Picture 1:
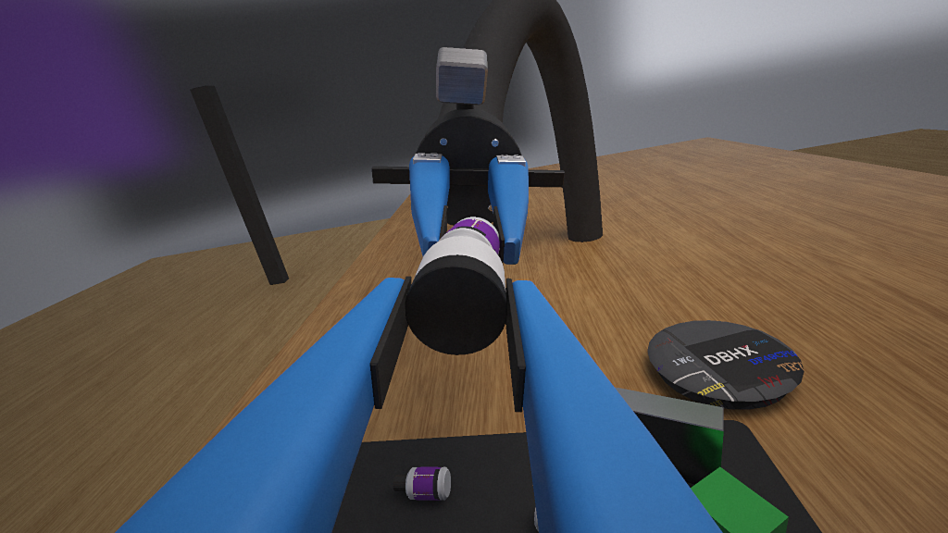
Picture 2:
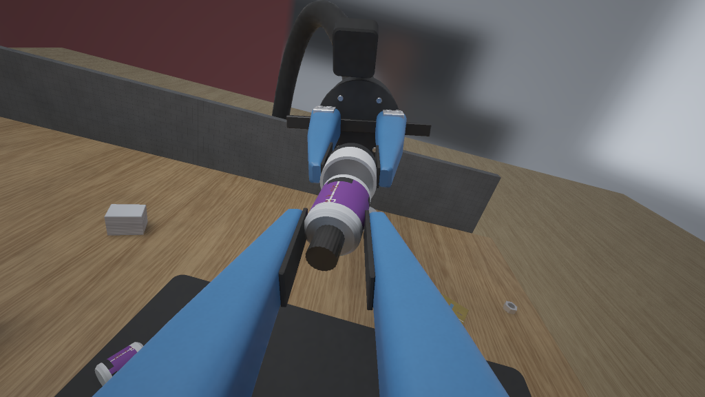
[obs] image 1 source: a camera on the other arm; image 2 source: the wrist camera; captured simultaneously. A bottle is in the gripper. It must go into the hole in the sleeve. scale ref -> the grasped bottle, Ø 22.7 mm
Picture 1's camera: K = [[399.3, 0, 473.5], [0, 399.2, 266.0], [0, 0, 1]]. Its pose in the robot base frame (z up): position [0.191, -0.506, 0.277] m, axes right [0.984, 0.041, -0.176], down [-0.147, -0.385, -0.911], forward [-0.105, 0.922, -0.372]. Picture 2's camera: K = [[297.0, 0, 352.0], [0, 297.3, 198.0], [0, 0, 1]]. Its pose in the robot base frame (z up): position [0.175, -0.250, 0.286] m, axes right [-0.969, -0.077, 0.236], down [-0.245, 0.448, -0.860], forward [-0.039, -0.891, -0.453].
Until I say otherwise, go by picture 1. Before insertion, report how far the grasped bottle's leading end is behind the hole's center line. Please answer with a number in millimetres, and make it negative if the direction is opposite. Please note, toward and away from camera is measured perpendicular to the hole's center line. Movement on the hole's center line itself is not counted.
0.0
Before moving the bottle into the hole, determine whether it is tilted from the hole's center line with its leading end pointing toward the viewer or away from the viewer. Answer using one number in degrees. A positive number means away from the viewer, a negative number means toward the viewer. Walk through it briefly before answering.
Leading end at (462, 261)
30 mm back along its center line: (474, 242)
If it were straight, that would be at (466, 234)
The difference has a component of 6.2 px away from the viewer
At about 2.19 px/mm, that's 6.2 / 2.19 = 2.8 mm
Its tail end leans asin(2.8 / 30) = 5° that way, so its leading end points toward the viewer
=> -5
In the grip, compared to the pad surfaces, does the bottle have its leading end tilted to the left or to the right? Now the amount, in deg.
left, 10 degrees
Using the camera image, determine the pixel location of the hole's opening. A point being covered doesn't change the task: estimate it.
(461, 276)
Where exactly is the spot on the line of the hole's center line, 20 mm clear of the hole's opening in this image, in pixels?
(465, 254)
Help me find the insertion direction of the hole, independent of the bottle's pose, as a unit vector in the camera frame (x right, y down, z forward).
[-0.04, 0.39, -0.92]
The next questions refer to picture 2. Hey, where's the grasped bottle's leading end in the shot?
(347, 194)
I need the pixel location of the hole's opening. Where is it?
(348, 183)
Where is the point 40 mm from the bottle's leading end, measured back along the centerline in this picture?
(323, 253)
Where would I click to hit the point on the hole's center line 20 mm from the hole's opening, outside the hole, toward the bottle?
(344, 201)
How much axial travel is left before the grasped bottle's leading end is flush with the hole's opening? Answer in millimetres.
12.7 mm
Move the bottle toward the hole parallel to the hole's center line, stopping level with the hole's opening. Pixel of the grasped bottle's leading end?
(349, 183)
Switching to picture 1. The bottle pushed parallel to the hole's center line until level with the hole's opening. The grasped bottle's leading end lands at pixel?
(459, 276)
